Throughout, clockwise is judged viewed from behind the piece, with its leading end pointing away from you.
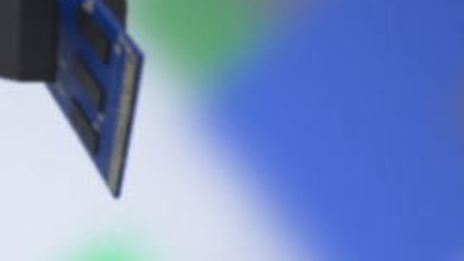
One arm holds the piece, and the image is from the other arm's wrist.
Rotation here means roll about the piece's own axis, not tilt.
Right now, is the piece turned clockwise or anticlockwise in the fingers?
Clockwise
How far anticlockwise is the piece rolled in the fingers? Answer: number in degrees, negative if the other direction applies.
-19
